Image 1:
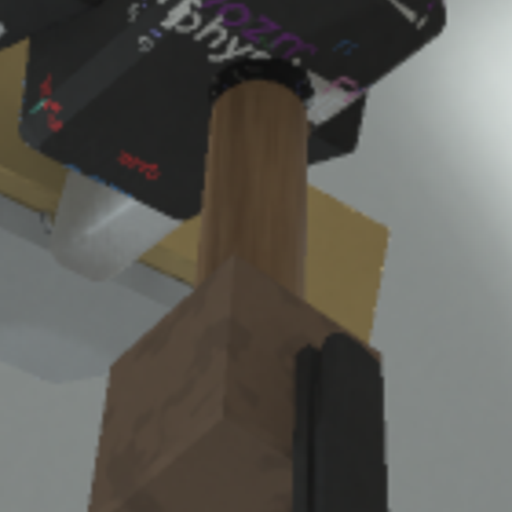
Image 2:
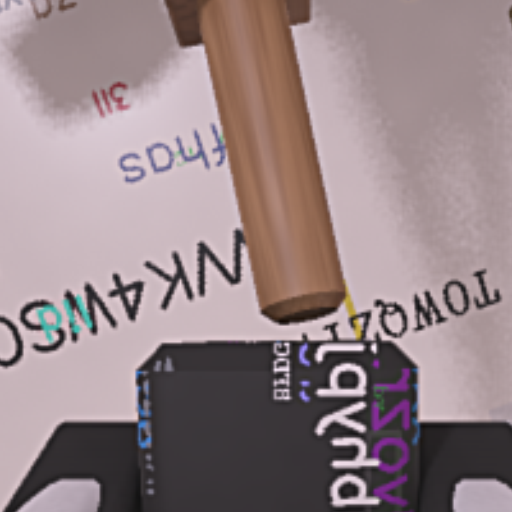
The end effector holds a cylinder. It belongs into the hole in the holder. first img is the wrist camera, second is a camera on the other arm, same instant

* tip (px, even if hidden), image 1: (260, 113)
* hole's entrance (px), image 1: (261, 93)
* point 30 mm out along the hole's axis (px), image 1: (266, 366)
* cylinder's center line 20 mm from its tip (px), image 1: (252, 250)
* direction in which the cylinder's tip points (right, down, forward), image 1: [0.00, -0.51, 0.86]
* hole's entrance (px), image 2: (307, 340)
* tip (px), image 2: (306, 316)
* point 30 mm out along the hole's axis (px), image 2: (303, 26)
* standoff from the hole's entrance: 2.5 mm
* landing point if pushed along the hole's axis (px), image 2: (306, 340)
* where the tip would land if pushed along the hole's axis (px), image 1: (259, 93)
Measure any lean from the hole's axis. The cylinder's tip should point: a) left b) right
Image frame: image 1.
a
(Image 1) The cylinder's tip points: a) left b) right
b
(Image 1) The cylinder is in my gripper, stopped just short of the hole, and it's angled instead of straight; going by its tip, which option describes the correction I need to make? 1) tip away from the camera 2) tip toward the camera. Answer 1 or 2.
2
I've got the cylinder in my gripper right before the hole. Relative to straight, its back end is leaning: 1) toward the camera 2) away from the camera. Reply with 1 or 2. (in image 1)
1
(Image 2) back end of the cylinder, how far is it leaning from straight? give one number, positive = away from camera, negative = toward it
+9°
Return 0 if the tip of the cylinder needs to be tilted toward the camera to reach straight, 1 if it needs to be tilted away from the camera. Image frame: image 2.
1
